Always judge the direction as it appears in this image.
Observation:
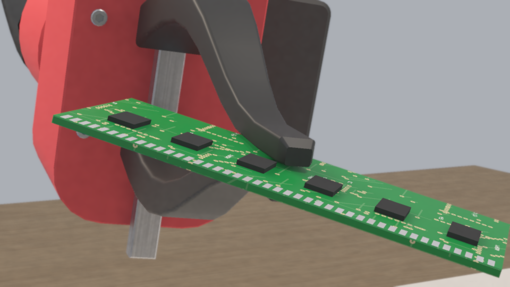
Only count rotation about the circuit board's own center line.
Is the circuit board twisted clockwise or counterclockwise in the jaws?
Clockwise

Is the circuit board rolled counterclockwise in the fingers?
No
